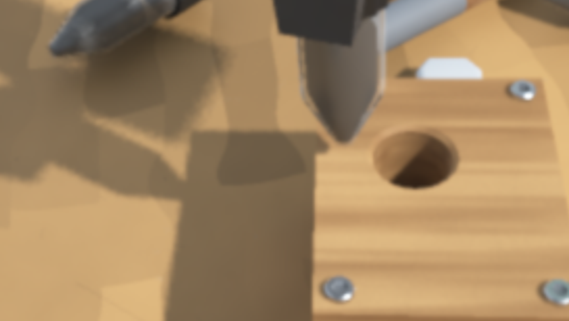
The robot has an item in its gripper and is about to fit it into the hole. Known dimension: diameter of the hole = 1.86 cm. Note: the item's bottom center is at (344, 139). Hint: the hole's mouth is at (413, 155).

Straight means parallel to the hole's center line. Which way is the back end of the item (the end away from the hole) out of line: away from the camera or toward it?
Toward it
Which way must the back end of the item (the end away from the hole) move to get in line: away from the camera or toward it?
Away from the camera
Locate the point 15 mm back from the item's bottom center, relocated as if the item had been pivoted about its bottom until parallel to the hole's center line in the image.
(345, 89)
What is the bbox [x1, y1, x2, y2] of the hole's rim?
[373, 128, 453, 185]
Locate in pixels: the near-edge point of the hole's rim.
(412, 185)
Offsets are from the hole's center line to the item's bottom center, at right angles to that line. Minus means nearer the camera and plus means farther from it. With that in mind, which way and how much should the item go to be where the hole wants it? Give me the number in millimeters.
+2 mm
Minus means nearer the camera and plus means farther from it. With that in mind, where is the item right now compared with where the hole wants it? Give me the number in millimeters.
-2 mm
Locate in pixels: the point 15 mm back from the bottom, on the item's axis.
(342, 91)
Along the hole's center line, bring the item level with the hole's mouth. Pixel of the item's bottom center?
(343, 158)
